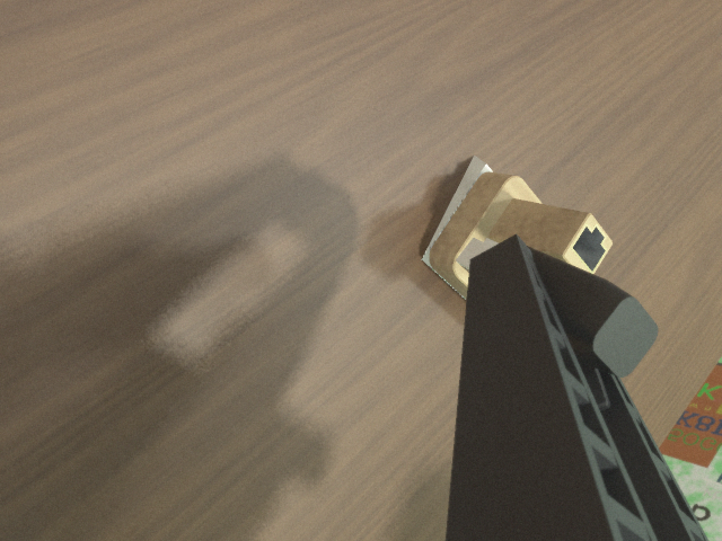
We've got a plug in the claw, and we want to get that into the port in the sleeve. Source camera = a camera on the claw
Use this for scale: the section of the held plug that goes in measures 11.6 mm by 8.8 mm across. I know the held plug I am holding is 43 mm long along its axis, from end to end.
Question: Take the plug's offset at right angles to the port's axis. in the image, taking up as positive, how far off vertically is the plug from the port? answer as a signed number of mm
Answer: -10.7 mm

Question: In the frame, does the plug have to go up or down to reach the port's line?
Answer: It has to go up in the frame.

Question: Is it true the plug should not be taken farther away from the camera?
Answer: No

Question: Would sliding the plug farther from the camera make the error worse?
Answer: No

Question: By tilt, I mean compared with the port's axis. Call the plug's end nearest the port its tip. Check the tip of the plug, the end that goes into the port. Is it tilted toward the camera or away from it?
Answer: Away from it

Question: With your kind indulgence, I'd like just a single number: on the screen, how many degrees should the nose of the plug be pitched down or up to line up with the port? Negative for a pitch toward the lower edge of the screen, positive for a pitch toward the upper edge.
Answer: -5.9°

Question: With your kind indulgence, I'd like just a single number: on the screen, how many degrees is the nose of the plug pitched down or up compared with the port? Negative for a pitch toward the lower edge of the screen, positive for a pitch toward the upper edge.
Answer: +5.9°
